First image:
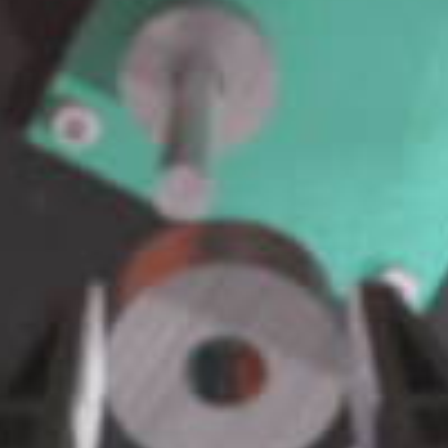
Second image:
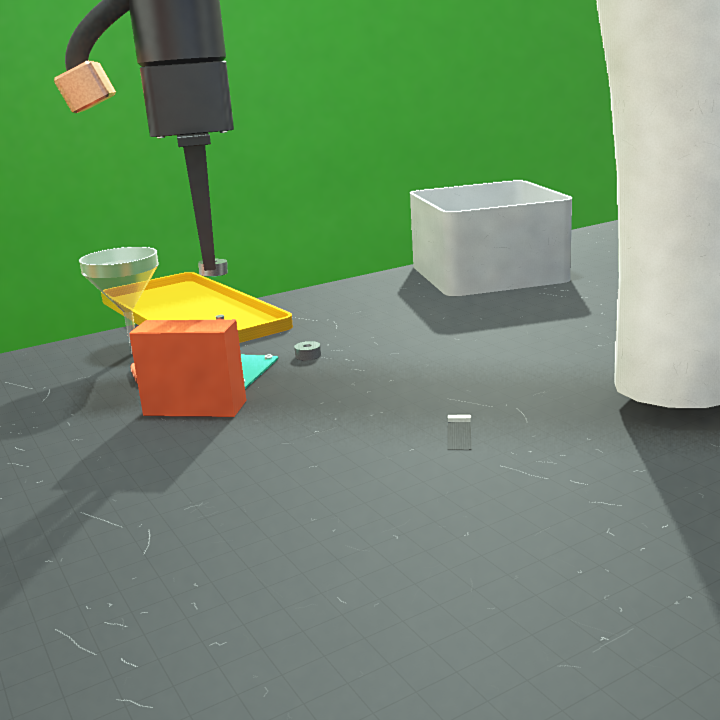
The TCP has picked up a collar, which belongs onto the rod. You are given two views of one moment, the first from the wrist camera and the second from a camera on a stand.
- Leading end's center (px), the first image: (224, 319)
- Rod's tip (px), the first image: (182, 193)
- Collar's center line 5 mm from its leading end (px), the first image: (224, 349)
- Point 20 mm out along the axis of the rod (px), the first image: (171, 276)
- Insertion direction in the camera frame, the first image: [0.02, -0.37, 0.93]
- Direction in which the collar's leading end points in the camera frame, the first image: [-0.01, -0.42, 0.91]
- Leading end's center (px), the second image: (213, 273)
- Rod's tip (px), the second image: (219, 315)
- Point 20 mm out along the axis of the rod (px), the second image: (216, 288)
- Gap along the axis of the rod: 29 mm
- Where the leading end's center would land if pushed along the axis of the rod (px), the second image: (218, 314)
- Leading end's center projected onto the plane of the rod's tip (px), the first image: (230, 189)
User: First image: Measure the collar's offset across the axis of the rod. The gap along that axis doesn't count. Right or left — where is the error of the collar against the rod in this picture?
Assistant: Right
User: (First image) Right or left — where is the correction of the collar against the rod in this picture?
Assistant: Left
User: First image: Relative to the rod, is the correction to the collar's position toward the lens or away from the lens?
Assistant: Away from the lens
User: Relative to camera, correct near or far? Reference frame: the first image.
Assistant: Far
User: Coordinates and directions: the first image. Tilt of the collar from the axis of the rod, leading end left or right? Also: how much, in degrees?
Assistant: 2.1° left
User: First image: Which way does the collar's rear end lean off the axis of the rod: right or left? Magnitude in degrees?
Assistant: 2.1° right
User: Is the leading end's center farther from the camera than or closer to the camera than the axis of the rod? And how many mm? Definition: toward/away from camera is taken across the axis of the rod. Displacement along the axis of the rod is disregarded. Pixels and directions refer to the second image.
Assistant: 5 mm farther
